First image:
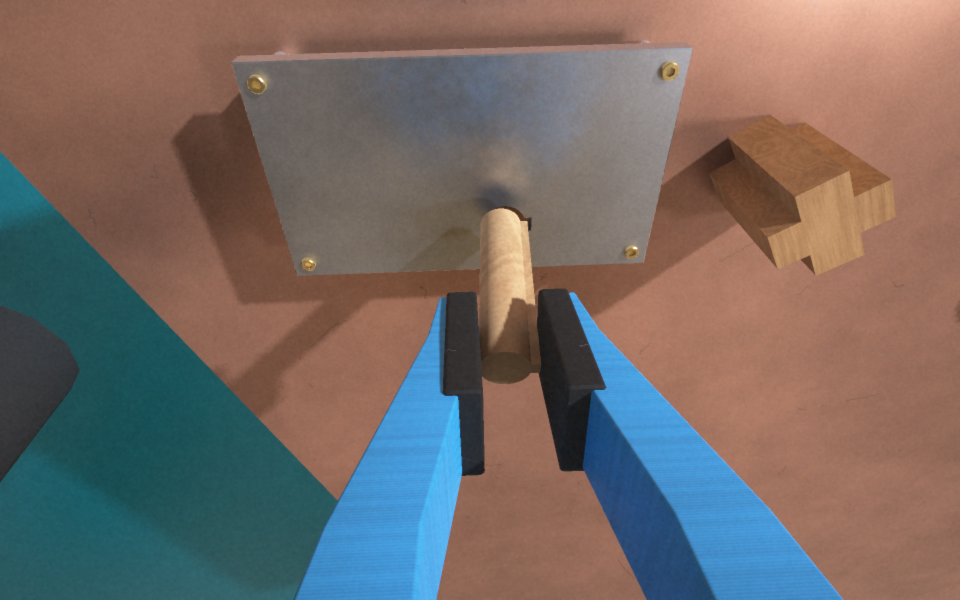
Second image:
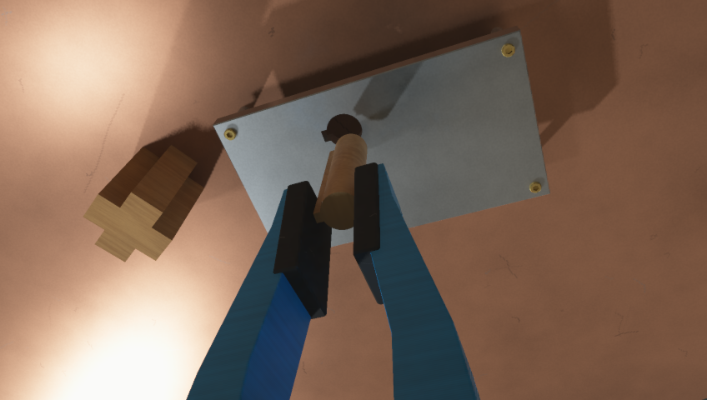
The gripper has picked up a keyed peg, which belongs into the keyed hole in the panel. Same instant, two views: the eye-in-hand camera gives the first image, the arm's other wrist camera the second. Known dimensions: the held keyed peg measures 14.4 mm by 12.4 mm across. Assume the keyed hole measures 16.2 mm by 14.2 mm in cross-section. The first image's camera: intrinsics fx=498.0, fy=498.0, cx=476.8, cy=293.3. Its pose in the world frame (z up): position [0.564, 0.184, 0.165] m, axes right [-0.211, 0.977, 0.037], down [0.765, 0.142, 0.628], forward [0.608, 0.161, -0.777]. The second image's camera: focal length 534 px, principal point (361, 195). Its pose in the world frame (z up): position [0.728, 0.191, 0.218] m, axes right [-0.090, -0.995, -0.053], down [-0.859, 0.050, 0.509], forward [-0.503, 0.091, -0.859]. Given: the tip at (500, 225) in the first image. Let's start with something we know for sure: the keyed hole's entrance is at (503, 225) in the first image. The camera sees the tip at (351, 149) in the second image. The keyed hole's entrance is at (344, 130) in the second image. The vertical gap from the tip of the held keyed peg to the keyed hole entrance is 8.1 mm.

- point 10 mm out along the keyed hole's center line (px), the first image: (506, 241)
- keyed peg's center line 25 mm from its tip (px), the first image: (502, 280)
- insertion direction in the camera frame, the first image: [-0.04, -0.63, 0.78]
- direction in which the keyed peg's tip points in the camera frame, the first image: [0.01, -0.70, 0.71]
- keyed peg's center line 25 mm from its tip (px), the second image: (347, 173)
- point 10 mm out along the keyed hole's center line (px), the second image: (342, 141)
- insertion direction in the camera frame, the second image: [0.05, -0.51, 0.86]
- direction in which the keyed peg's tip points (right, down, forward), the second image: [0.04, -0.41, 0.91]
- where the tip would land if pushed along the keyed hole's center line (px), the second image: (352, 140)
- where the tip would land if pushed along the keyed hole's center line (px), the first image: (498, 212)
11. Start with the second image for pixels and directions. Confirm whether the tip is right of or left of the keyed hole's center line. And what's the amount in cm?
0.4 cm right
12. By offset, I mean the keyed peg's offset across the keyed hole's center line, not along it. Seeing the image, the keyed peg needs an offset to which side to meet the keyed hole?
The left
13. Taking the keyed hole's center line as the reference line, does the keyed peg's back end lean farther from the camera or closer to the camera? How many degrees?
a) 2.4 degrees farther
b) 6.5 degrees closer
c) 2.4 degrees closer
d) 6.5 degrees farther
b
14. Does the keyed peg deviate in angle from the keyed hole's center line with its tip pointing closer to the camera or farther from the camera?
farther
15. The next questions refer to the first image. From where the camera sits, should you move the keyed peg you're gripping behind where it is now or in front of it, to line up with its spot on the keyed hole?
Behind
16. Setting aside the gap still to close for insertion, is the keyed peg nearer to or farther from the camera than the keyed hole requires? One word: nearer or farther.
nearer
